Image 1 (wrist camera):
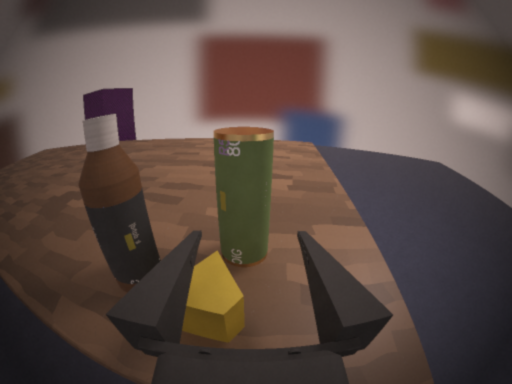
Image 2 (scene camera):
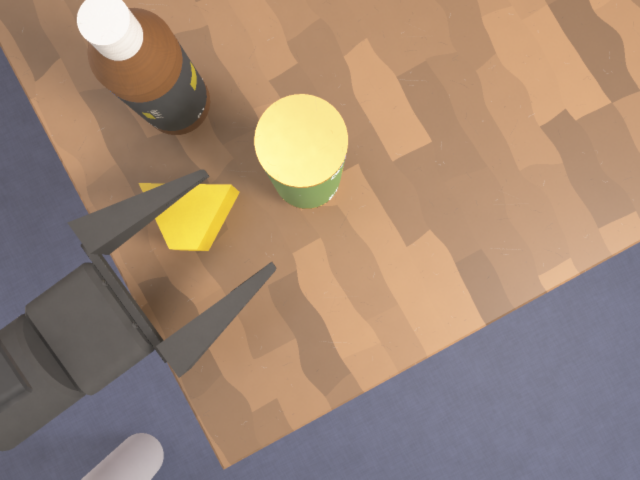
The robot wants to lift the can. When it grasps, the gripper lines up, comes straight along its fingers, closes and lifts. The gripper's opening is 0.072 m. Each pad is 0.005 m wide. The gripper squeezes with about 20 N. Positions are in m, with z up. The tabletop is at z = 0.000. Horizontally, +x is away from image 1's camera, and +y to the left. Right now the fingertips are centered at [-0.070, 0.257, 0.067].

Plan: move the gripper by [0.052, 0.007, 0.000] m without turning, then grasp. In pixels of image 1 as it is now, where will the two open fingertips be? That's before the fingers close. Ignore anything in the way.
[206, 201] and [280, 202]

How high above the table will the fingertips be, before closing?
0.067 m

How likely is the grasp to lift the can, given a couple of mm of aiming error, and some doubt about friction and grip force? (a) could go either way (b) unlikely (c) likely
c
